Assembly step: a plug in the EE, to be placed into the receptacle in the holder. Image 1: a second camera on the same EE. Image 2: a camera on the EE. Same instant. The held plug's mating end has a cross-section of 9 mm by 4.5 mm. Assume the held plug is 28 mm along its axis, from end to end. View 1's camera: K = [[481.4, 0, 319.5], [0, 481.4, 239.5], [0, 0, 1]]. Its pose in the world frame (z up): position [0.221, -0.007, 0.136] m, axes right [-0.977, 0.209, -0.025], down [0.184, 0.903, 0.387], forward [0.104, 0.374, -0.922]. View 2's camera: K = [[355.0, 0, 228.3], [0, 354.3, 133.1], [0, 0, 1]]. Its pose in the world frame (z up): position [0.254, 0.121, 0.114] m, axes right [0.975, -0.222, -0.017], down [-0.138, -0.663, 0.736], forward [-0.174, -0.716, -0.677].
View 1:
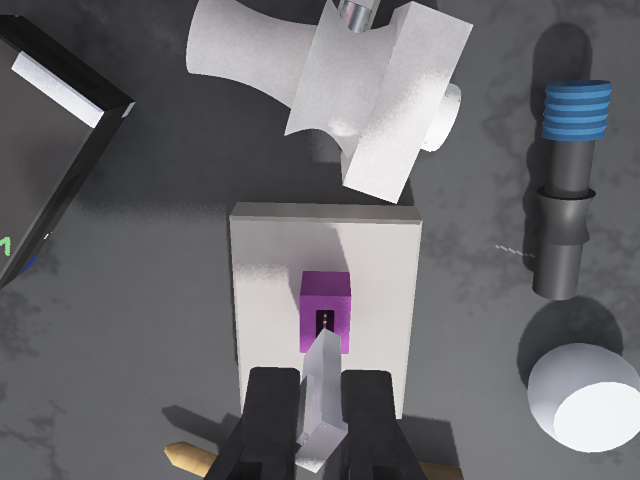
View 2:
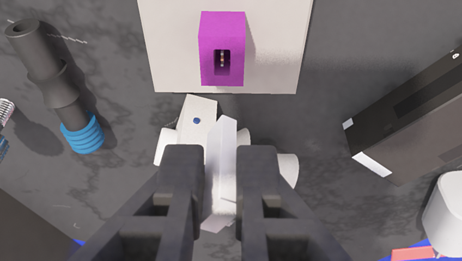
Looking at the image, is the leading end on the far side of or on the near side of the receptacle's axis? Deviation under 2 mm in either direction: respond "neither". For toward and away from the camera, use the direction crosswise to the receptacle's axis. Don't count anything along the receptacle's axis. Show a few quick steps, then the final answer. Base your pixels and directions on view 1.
View 1: leading end at (322, 346), receptacle at (324, 325)
View 2: leading end at (221, 126), receptacle at (221, 62)
Let g be the gap along the axis, d the offset away from view 1's camera, and s the offset to the right in view 1
s ≈ -0.5 mm
In view 1 it looks 4.6 mm out along the axis: 0.54 g + 0.84 d = 4.6
In view 2 it looks 17.1 mm out along the axis: 0.59 g - 0.81 d + 0.03 s = 17.1
Solving: g = 19.4 mm, d = -7.0 mm
Final answer: Near side
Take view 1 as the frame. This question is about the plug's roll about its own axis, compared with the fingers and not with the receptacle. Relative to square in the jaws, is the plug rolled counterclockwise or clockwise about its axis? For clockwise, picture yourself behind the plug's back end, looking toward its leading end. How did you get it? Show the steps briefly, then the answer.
Across its leading end, its midline runs from (313, 342) to (330, 350)
Square in the fingers, that would run from (311, 346) to (332, 346)
So it's rolled about 29° clockwise
Final answer: Clockwise
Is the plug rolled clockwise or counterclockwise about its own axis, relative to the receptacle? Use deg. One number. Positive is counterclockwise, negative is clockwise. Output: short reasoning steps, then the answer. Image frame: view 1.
Across its leading end, its midline runs from (313, 342) to (330, 350)
Matched to the receptacle, that would run from (311, 346) to (332, 346)
So it's rolled about 29° clockwise
Final answer: -29
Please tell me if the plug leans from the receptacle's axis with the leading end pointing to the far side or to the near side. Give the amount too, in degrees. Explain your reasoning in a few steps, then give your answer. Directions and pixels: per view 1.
If it were straight, the plug would be seen about 35° from end-on
It's seen about 35° from end-on
Its back end leans 35 - 35 = 0°
Final answer: 0°
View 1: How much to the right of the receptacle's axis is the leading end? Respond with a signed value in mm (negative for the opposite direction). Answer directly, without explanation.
-0.5
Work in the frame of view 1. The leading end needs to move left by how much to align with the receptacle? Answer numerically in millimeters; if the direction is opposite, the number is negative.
-0.5
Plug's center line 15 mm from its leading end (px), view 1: (320, 392)
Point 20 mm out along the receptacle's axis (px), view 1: (323, 374)
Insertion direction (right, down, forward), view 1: [0.02, -0.39, 0.92]
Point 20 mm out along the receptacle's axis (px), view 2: (219, 109)
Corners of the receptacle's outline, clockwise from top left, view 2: (213, 49), (230, 49), (230, 75), (214, 75)
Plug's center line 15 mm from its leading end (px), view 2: (219, 171)
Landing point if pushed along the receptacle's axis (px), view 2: (223, 81)
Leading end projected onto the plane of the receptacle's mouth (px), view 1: (323, 301)
